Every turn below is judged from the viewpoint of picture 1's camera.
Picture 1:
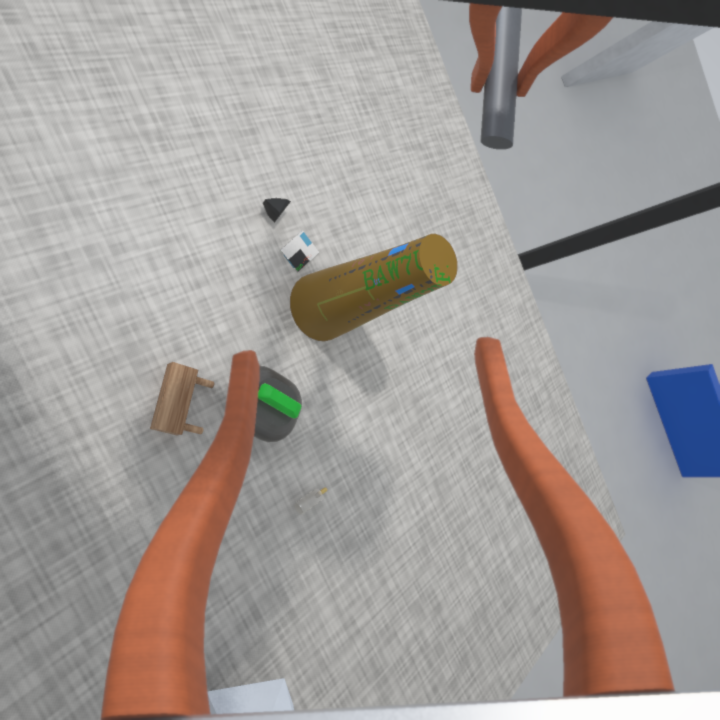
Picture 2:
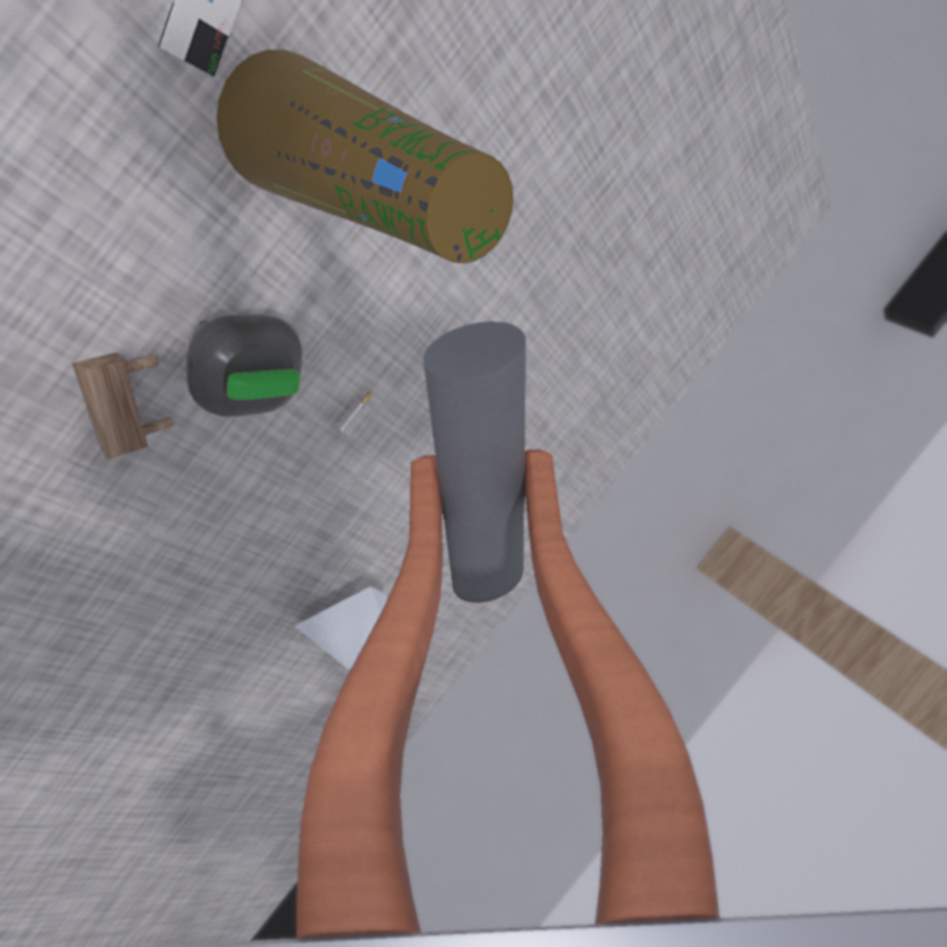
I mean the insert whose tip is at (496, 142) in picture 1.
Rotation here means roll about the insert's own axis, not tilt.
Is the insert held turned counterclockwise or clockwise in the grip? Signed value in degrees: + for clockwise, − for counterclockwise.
+26
